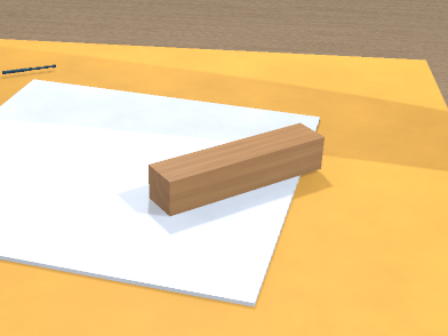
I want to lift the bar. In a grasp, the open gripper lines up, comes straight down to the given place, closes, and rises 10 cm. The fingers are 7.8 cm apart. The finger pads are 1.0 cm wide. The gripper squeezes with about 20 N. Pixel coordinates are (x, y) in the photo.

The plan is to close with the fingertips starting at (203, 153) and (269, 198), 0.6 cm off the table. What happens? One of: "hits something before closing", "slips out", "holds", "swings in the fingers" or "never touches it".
holds
